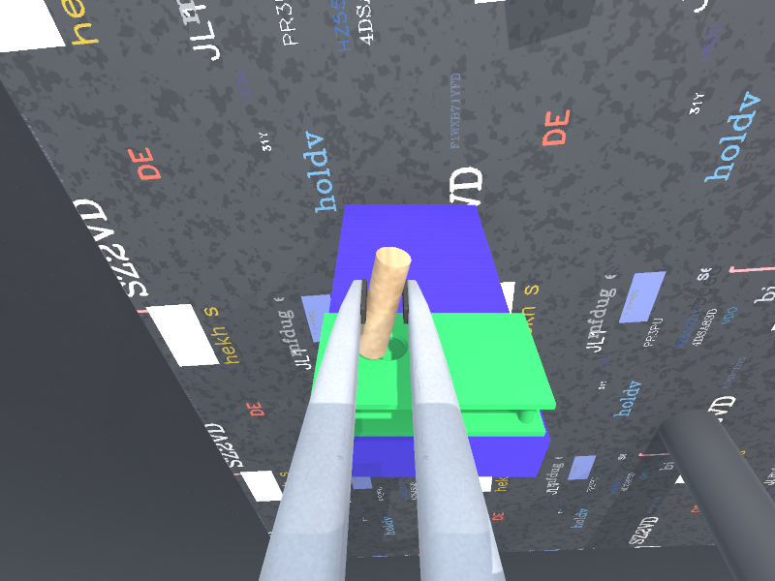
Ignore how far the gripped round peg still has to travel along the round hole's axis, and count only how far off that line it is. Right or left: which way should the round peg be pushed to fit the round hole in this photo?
It should be pushed to the right.
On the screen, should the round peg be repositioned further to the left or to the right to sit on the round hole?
It should be repositioned further to the right.
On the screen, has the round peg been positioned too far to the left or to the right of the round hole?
It has been positioned too far to the left.
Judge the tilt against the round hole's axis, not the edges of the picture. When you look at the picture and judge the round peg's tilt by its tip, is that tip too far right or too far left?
The tip is too far left.
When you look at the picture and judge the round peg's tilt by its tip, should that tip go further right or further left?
The tip should go further right.
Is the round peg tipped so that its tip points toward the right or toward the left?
Its tip points toward the left.
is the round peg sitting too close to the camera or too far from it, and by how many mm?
too close to the camera, 2 mm
